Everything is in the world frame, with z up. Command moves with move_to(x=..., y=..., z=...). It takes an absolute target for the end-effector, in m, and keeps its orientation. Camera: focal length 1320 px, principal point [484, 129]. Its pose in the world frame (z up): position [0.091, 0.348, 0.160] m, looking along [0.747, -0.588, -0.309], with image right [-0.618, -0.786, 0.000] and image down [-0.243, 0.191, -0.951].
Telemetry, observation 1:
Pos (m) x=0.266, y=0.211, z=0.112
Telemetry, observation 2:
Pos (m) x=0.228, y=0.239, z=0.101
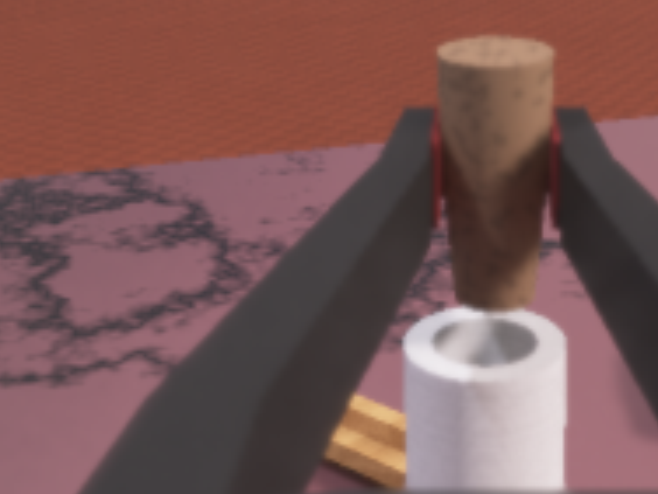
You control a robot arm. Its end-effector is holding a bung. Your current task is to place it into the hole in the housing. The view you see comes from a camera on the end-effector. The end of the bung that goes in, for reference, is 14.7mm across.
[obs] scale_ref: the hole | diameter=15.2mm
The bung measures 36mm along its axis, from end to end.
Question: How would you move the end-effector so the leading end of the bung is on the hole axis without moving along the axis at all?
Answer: move_to(x=0.228, y=0.240, z=0.101)
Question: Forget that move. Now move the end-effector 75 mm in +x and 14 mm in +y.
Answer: move_to(x=0.303, y=0.253, z=0.101)
